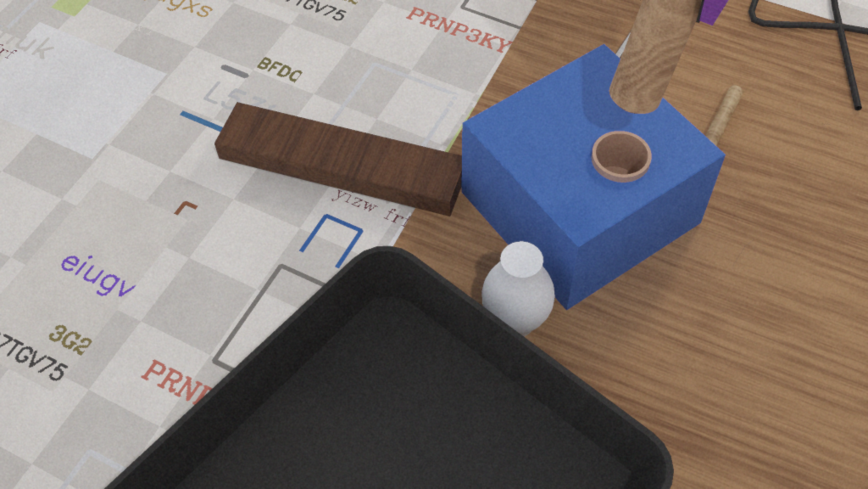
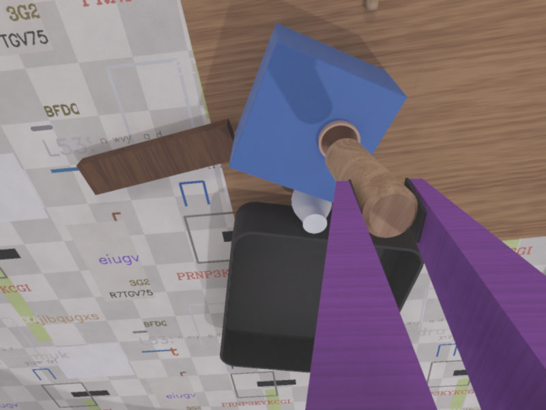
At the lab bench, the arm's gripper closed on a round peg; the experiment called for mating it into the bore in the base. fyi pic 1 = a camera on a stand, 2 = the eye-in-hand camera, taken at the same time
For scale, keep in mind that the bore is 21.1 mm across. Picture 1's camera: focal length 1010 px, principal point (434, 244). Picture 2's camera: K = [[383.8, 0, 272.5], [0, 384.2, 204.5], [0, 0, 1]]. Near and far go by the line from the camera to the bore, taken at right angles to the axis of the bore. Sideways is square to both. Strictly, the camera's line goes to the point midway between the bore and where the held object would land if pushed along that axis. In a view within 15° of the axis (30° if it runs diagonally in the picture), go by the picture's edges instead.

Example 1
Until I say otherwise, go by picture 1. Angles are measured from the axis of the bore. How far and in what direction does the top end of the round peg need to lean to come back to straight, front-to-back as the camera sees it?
9° toward the camera

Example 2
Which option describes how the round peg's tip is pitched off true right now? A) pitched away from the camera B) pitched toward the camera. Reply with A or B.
B

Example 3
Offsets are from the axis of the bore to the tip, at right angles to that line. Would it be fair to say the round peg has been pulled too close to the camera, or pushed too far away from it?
pushed

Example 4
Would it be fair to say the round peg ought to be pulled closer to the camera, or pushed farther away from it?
pulled

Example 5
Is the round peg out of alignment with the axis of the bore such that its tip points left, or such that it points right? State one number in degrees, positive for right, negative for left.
-8

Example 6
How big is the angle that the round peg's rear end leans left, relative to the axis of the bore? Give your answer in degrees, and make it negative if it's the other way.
-8

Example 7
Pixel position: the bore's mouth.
(621, 153)

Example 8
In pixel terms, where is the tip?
(633, 99)

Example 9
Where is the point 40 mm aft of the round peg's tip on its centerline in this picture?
(666, 16)

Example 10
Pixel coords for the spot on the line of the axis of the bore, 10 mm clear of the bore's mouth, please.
(625, 138)

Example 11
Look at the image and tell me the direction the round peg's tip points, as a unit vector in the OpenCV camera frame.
[-0.15, 0.63, 0.76]

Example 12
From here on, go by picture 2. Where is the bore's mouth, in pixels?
(339, 142)

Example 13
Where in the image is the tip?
(343, 156)

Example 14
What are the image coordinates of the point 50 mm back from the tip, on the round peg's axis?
(375, 195)

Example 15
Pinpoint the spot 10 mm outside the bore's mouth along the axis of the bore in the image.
(342, 150)

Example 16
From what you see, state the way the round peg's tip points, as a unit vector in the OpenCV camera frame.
[-0.08, -0.41, 0.91]

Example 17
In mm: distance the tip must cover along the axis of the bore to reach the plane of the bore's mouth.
26.9 mm

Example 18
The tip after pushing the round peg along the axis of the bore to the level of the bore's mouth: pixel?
(336, 134)

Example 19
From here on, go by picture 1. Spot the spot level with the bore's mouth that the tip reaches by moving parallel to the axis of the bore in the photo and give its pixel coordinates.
(623, 143)

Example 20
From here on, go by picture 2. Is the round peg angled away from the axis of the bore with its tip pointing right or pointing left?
Left

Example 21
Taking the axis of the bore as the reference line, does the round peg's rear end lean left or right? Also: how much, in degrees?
Right, 8 deg
